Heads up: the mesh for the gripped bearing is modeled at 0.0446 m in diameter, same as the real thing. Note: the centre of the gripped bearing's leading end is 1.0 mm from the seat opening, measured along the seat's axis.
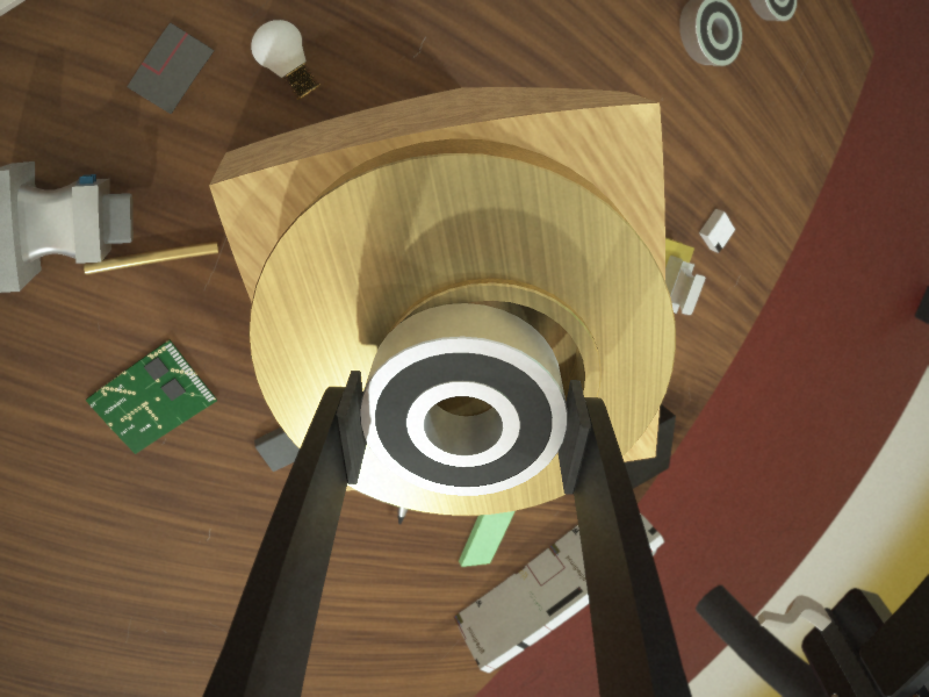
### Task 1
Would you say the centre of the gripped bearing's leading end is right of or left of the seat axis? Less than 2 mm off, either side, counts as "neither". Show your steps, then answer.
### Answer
Leading end at (465, 388), seat at (489, 386)
Gap along the axis ≈ 1.0 mm
Pushed straight in, it lands at (465, 385)
Its miss has a component of 24.3 px left
Scale that way ≈ 4.26 px/mm
Offset = 24.3 / 4.26 = 5.7 mm
=> Left
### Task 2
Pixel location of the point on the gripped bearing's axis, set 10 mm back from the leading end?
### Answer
(463, 416)
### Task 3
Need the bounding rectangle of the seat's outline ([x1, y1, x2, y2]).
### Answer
[394, 300, 584, 454]
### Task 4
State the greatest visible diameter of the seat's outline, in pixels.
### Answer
191 px
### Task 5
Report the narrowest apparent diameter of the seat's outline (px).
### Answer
154 px
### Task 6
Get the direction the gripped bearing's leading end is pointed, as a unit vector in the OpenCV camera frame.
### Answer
[0.04, -0.54, 0.84]
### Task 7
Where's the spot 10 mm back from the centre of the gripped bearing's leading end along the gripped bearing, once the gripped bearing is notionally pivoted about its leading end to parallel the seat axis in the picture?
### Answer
(464, 416)
